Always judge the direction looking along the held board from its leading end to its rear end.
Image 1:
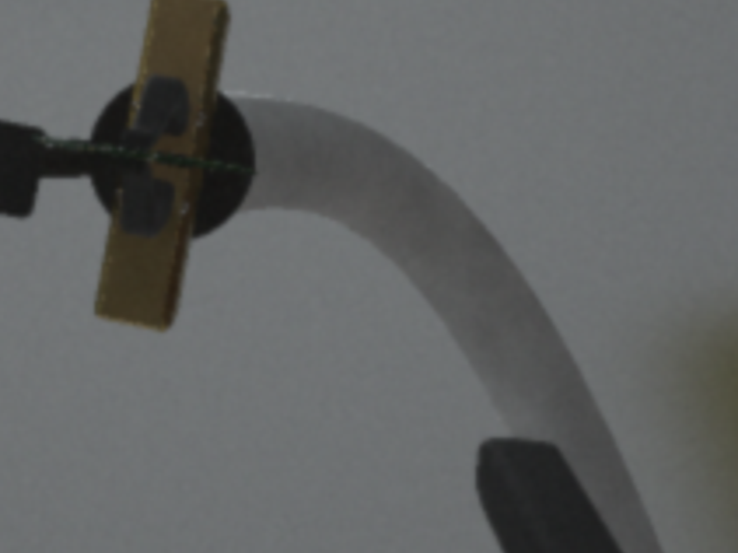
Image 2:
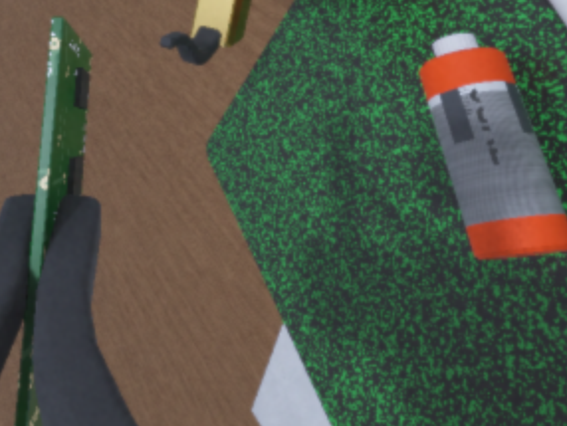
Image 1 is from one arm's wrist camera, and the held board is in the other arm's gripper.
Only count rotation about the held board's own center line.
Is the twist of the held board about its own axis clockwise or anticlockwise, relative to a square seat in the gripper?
anticlockwise
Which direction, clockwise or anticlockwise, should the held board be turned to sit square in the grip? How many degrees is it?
2.1° clockwise
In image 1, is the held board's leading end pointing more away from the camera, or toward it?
toward
